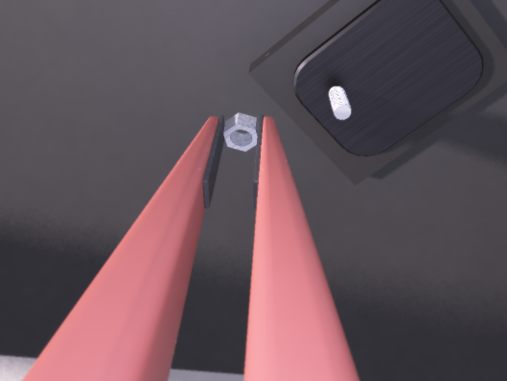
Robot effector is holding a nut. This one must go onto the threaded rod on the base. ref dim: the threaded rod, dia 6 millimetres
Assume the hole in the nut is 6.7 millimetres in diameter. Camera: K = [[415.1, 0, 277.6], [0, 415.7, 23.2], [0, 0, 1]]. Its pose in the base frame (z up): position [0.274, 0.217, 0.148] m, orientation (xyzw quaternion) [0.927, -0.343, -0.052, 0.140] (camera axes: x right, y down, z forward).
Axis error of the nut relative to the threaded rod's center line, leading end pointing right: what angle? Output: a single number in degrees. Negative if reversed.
3

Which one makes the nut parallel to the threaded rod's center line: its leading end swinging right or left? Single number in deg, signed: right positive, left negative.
-3

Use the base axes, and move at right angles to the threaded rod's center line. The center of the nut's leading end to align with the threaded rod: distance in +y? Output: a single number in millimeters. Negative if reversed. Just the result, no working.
-21.5

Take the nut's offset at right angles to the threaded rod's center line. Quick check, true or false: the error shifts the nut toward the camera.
True

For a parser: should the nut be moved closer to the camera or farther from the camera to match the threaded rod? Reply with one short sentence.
It should be moved farther from the camera.

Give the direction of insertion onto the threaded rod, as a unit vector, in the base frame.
[0.00, 0.00, -1.00]

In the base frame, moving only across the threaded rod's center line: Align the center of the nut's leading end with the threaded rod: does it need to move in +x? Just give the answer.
Yes

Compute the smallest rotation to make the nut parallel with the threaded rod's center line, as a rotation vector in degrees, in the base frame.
[-8, 10, 0]

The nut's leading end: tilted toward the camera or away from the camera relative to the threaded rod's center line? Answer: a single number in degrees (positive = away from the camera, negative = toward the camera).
-13

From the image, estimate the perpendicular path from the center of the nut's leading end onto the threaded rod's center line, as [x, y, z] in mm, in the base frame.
[23.2, -21.5, 0.0]

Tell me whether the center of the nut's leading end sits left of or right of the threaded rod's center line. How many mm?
31.4 mm left

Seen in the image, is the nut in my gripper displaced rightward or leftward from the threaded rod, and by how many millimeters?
Leftward, 31.4 mm
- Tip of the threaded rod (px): (342, 112)
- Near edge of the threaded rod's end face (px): (342, 104)
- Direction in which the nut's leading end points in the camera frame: [0.04, -0.50, 0.86]
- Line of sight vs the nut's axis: 44°

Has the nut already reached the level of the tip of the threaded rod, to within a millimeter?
No
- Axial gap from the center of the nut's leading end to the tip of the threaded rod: 10.2 mm
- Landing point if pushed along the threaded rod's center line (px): (245, 108)
